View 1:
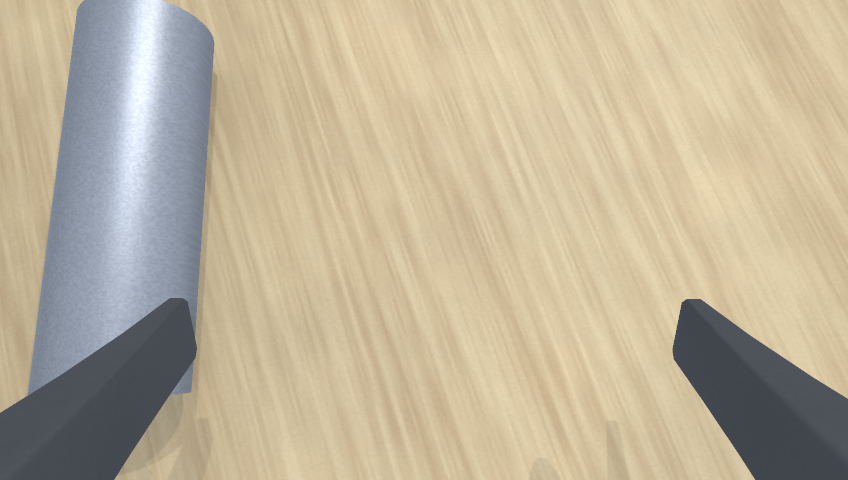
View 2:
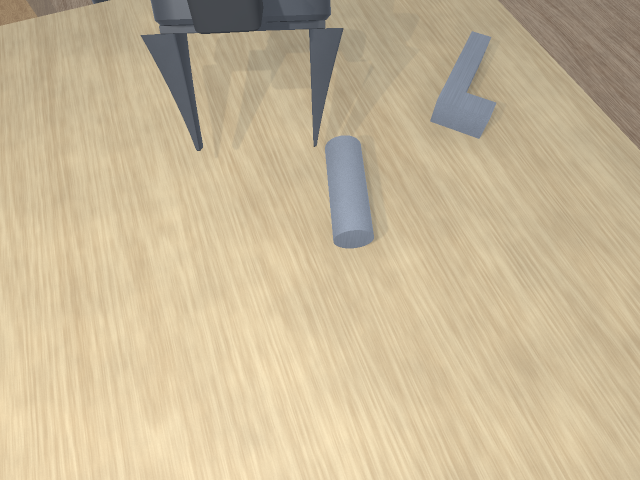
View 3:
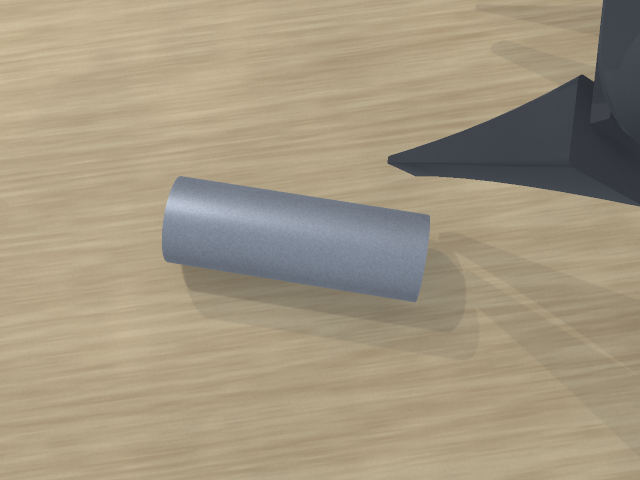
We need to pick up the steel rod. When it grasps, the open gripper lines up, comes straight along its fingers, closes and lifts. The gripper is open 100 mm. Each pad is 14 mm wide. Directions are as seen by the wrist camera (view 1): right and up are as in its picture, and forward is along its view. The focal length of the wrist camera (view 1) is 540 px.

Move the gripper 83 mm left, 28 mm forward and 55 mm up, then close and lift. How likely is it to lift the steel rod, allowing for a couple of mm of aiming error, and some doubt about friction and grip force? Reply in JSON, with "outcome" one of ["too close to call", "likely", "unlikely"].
{"outcome": "too close to call"}

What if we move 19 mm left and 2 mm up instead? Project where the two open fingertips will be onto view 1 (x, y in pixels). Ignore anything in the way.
(103, 315) and (586, 316)

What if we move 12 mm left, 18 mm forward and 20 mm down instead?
(175, 396) and (592, 397)

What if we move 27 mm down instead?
(192, 453) and (676, 456)
